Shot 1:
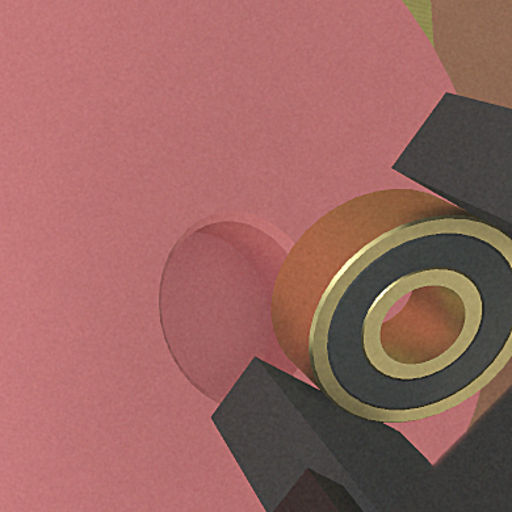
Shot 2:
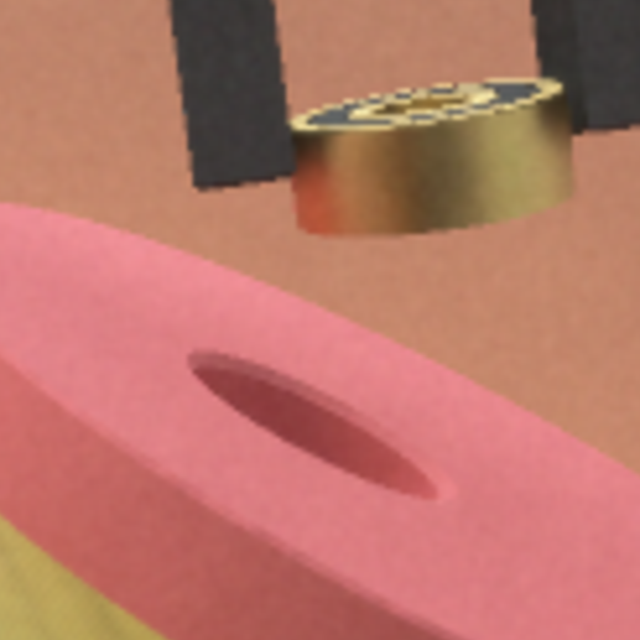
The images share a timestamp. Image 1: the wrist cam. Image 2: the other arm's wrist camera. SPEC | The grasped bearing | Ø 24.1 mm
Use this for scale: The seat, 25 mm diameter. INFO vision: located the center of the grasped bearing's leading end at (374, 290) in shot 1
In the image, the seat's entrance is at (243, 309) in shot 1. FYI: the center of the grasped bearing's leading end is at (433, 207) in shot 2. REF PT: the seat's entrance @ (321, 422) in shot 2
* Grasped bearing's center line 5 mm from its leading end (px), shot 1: (399, 308)
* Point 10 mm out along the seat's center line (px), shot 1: (297, 300)
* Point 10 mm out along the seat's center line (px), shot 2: (372, 327)
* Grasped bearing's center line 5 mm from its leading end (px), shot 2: (427, 151)
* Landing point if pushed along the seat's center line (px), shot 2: (318, 421)
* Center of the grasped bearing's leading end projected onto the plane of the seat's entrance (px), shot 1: (243, 311)

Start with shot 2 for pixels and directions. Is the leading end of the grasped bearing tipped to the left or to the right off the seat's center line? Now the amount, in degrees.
Right, 33°
